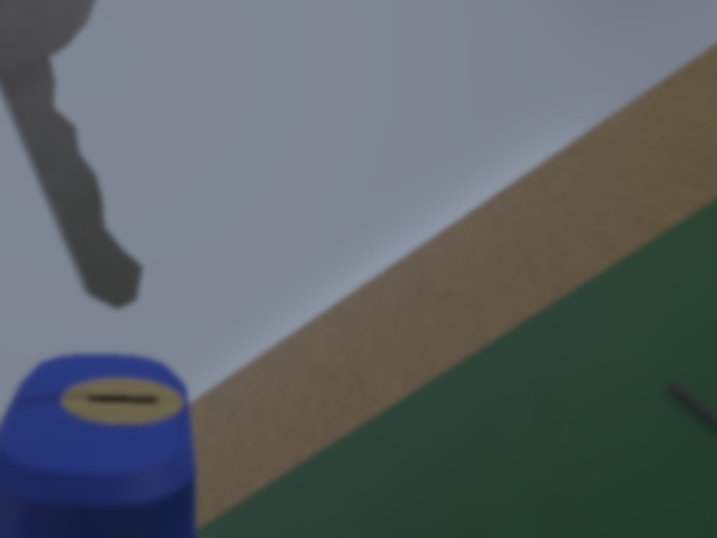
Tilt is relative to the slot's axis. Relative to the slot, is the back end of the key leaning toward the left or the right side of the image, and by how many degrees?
Toward the left side, 24 degrees
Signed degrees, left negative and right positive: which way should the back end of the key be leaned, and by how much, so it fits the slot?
+24°
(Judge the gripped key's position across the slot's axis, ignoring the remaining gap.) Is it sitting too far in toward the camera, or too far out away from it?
Too far out away from it
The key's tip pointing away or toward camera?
toward
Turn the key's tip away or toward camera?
away
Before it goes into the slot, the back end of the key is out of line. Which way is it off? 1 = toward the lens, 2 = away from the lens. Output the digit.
2
